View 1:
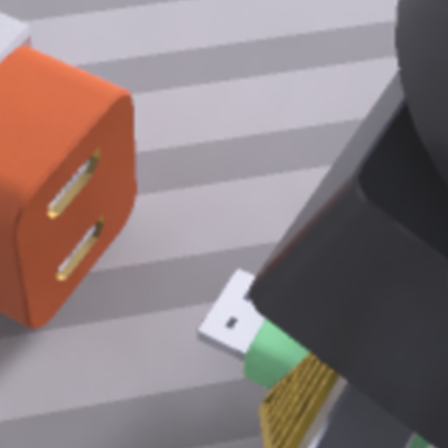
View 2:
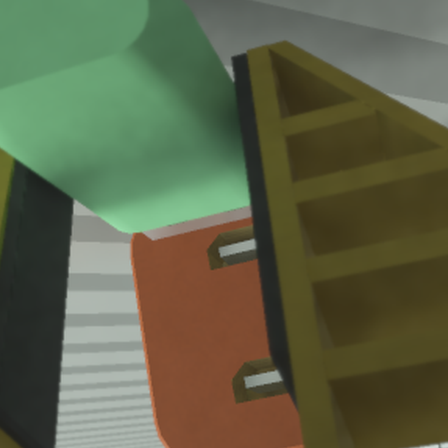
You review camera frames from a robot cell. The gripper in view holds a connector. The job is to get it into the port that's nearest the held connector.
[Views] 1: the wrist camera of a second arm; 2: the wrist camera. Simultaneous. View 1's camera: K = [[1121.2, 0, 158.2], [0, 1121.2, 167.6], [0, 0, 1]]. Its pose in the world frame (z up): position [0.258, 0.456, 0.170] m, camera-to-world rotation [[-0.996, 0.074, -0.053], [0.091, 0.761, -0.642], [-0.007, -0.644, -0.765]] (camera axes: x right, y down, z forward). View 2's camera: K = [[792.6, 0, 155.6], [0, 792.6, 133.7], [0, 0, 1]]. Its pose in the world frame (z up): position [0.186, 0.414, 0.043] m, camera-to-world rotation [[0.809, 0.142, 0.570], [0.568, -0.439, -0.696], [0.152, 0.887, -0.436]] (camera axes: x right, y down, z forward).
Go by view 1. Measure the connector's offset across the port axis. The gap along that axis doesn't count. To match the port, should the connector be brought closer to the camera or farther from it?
Farther
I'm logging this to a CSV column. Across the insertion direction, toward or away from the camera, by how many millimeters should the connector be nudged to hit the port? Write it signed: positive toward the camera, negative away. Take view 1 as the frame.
-3
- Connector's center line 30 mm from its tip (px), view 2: [99, 87]
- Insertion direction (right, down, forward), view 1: [-0.85, -0.40, 0.34]
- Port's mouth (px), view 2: [257, 241]
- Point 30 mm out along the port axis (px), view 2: [200, 167]
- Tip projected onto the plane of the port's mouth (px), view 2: [260, 265]
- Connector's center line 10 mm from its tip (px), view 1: [271, 331]
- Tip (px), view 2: [212, 206]
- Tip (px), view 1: [216, 306]
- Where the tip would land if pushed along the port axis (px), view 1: [81, 237]
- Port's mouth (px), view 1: [81, 249]
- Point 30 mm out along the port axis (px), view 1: [231, 326]
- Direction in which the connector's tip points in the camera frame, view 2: [0.34, 0.37, 0.87]
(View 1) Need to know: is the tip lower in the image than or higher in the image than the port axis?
Higher
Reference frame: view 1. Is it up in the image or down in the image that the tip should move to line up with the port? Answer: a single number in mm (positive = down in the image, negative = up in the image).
2
